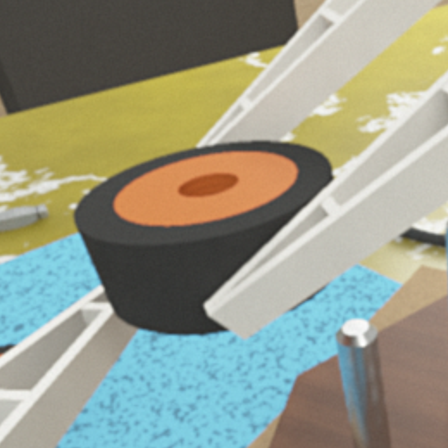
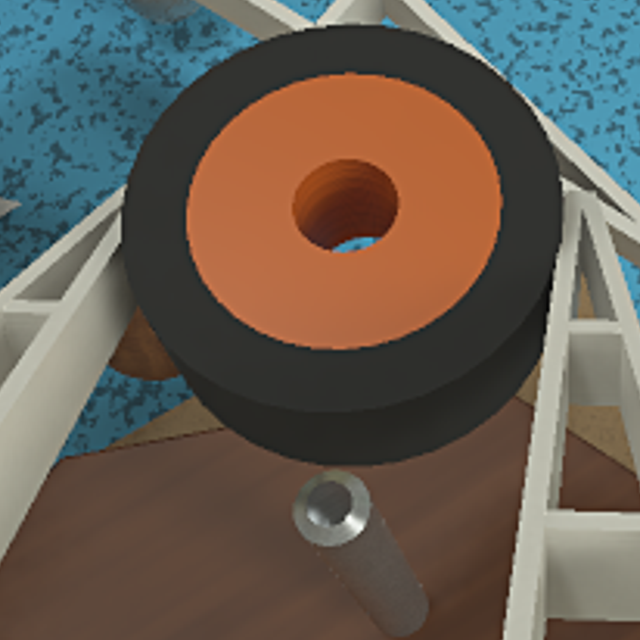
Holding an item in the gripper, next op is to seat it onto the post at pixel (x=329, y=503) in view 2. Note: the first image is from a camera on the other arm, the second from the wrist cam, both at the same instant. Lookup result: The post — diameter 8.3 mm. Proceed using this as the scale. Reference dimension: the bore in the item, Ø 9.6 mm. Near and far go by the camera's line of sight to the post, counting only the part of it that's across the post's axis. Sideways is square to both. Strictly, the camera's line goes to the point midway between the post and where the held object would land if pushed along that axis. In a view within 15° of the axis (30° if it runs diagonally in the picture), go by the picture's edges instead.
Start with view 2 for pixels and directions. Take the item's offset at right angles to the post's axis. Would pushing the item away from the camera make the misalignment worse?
Yes
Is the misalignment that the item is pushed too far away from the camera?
Yes
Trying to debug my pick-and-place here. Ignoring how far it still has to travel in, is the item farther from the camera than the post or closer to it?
Farther
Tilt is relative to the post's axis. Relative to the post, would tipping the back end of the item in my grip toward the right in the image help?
No
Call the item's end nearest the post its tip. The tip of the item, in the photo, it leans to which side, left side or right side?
left
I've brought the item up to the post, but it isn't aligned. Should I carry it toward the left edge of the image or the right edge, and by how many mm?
The left edge, 13.4 mm
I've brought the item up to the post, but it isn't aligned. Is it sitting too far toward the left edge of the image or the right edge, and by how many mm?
The right edge, 13.4 mm
